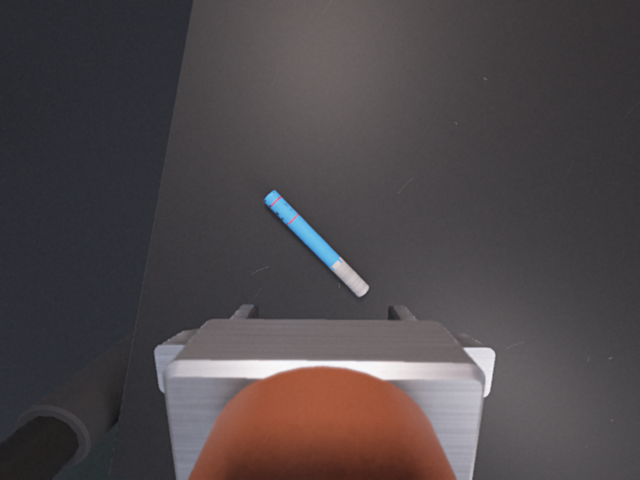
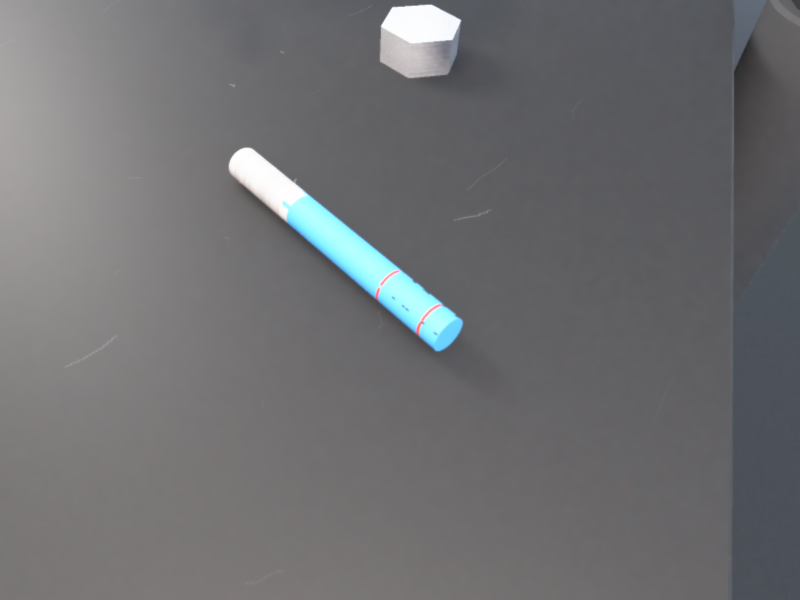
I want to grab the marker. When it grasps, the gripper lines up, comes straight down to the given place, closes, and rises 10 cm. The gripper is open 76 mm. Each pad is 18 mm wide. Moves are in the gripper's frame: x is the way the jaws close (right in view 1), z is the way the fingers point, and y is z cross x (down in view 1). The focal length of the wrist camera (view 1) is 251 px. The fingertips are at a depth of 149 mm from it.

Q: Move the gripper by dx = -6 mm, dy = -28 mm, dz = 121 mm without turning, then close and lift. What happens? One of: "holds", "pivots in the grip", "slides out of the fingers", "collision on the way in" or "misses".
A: holds

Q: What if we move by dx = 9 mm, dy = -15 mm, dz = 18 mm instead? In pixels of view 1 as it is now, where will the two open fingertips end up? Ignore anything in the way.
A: [278, 284] and [394, 284]

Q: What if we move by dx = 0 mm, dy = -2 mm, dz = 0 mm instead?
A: [259, 315] and [387, 316]

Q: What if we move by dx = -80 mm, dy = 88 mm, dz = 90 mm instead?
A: [207, 353] and [281, 354]

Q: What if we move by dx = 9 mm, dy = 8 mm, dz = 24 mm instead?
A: [280, 312] and [390, 313]
